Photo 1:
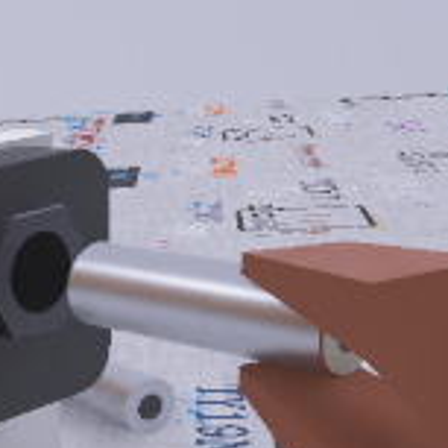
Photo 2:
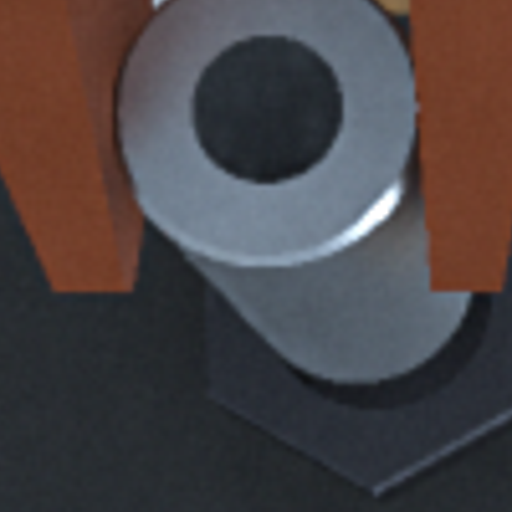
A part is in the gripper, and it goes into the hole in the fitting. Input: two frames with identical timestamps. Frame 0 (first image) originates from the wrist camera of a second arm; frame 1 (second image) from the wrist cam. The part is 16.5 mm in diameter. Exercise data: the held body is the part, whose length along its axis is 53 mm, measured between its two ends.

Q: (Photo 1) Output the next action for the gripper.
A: It's lined up and straight, so slide it straight in.
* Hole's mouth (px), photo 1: [40, 272]
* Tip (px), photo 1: [97, 283]
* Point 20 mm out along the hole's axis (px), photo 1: [116, 286]
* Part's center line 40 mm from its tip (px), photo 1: [278, 315]
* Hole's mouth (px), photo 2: [377, 295]
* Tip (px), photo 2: [358, 266]
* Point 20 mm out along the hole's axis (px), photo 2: [354, 253]
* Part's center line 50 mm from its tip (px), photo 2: [274, 121]
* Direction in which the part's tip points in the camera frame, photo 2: [0.00, 0.19, 0.98]
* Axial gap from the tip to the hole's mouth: 15.0 mm
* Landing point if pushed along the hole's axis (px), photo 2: [375, 297]
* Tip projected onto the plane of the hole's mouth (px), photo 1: [41, 273]
